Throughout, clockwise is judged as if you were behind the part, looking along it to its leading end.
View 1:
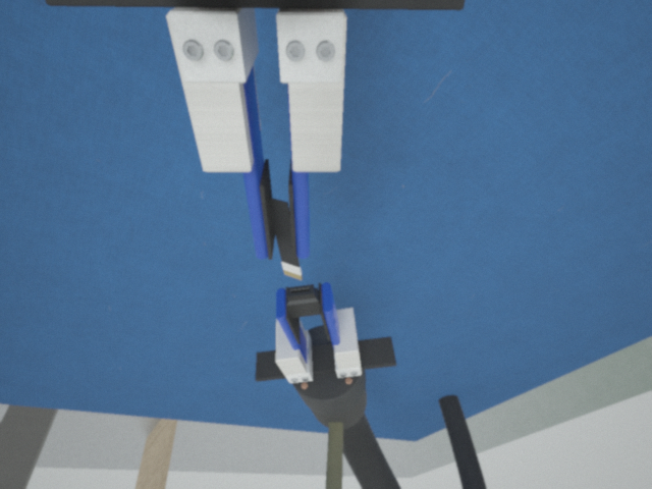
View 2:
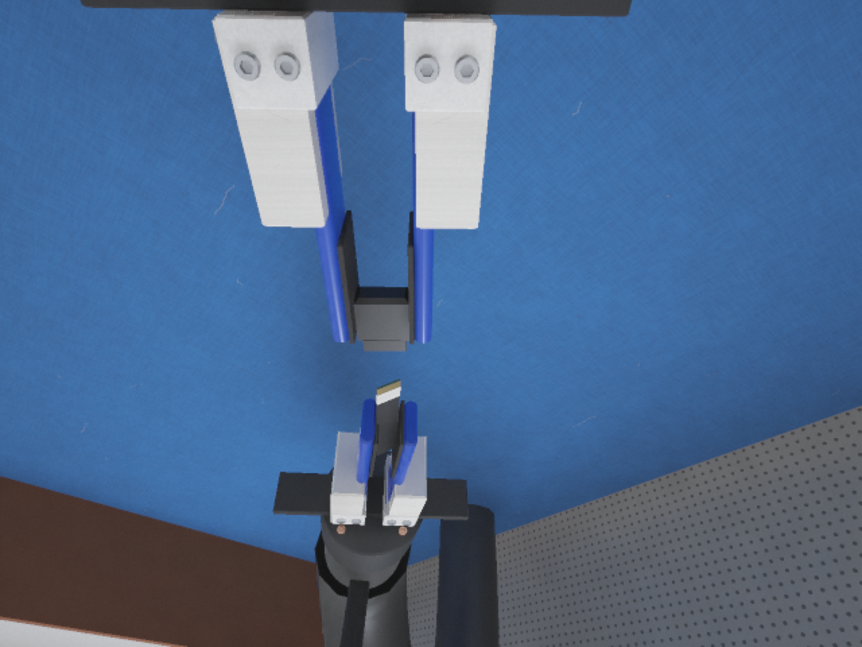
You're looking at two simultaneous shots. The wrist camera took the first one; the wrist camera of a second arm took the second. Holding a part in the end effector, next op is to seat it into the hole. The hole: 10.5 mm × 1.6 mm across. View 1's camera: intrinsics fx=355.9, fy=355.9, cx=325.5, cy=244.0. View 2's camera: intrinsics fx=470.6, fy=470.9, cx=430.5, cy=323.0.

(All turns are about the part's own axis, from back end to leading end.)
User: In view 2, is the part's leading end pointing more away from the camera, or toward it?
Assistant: Toward
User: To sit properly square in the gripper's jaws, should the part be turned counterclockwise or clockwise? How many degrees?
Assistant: Counterclockwise, 27°
